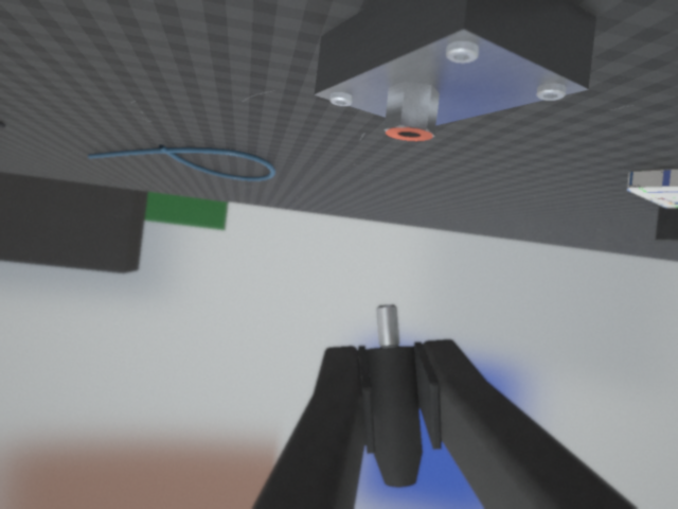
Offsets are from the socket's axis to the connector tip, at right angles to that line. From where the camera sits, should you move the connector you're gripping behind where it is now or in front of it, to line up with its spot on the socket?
In front
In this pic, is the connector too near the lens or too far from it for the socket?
Too far
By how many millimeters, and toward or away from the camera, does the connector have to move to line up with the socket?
5 mm toward the camera.
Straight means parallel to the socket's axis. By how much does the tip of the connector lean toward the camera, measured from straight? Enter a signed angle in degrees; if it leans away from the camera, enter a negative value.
-6°
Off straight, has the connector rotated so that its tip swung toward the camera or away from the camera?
Away from the camera
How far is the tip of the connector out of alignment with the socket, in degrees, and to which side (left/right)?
11 degrees, left
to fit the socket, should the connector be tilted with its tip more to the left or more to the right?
right
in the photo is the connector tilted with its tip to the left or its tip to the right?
left
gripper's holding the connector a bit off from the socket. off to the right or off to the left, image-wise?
to the left
